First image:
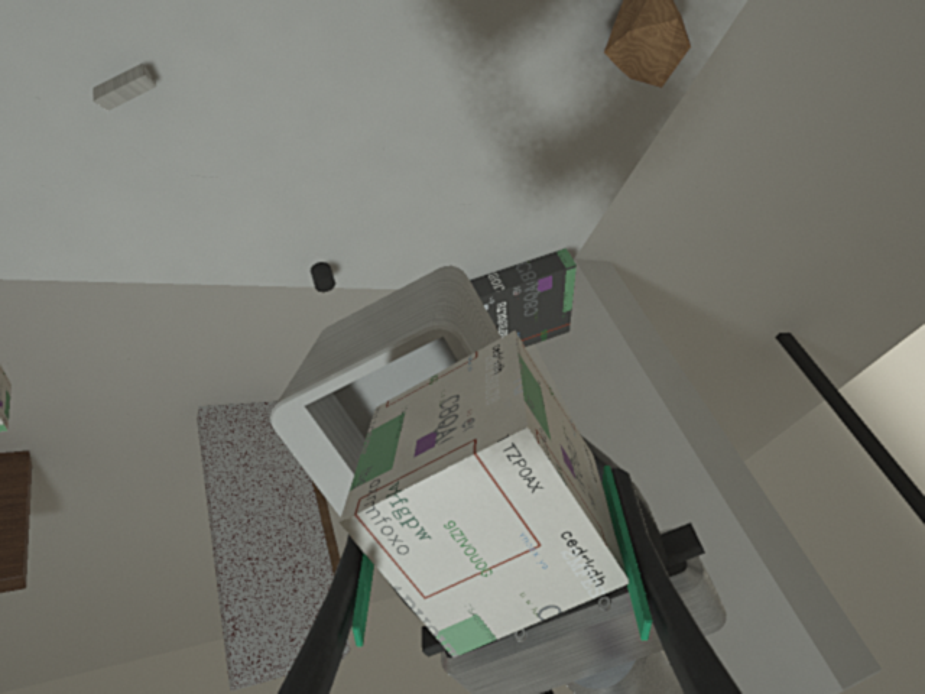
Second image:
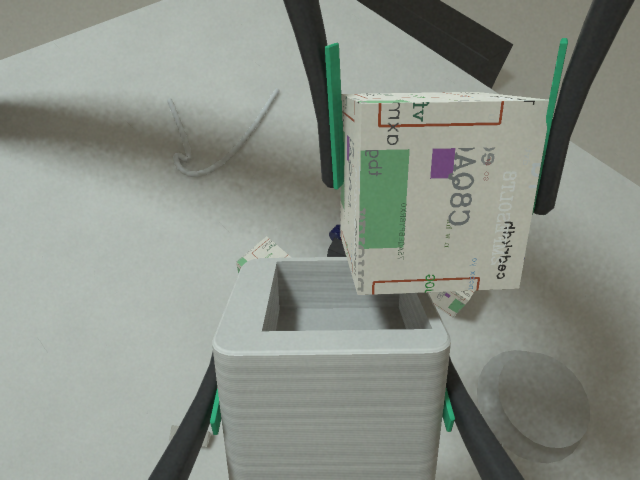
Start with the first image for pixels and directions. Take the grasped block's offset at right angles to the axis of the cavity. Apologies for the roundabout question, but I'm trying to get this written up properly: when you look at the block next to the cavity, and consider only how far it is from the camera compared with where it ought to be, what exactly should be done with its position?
Move it farther from the camera
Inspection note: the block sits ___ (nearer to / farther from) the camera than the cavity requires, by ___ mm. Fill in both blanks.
Nearer to, 9 mm
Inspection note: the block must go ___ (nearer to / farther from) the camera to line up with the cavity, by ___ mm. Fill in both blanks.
Farther from, 9 mm
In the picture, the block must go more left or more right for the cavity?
More left
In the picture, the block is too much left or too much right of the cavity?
Too much right
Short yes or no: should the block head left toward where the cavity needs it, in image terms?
Yes
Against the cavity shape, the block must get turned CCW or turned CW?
CW
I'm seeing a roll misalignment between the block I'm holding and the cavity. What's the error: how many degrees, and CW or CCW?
3° CCW
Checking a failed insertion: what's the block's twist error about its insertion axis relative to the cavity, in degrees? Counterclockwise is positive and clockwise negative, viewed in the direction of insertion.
3°
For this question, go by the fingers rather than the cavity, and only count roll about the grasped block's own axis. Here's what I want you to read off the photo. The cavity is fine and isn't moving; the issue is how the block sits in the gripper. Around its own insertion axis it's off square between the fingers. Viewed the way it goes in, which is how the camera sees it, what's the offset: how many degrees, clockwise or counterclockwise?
29 degrees counterclockwise
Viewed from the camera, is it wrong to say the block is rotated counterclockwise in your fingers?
No
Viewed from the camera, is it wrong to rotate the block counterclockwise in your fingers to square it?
Yes
